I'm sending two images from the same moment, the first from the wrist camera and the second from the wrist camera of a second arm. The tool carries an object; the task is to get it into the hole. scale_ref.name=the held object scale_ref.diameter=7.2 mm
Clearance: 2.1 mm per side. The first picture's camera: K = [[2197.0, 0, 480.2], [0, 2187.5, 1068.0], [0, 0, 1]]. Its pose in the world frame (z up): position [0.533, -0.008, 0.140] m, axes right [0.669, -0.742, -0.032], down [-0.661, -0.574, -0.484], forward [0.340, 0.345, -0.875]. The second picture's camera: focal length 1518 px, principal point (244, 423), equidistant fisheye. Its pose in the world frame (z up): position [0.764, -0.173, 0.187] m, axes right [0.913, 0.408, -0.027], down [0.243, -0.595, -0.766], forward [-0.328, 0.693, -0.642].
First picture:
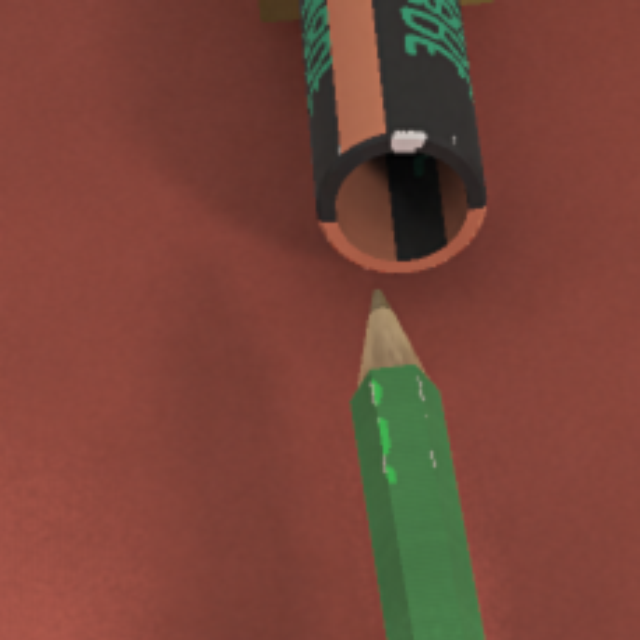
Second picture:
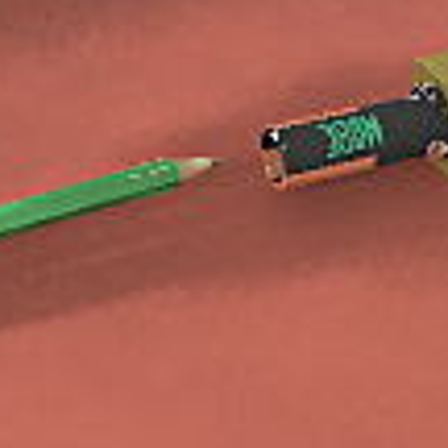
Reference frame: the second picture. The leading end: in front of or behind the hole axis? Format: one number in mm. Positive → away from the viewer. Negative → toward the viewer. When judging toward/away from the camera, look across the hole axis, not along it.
2
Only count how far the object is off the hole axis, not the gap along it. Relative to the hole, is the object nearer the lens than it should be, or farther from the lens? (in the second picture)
Farther
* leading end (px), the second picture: (221, 159)
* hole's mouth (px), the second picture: (273, 159)
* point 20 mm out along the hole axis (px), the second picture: (192, 178)
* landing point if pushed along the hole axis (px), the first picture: (367, 197)
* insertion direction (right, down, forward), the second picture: [0.92, -0.27, 0.29]
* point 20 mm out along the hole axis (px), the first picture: (420, 374)
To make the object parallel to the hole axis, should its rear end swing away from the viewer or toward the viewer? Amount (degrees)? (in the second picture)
away, 2 degrees
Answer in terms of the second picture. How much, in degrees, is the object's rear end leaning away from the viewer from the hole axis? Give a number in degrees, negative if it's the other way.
-2
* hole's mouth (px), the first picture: (402, 207)
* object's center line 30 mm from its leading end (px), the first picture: (423, 568)
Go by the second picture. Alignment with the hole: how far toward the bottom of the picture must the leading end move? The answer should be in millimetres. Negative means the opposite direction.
3
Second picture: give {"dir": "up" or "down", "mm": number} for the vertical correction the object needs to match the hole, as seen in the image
{"dir": "down", "mm": 3}
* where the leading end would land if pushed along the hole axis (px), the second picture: (268, 148)
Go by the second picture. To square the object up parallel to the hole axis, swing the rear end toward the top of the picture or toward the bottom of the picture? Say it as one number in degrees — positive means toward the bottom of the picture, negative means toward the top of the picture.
-2
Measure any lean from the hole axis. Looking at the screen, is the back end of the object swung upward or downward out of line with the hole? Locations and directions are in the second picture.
downward
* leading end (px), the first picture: (377, 293)
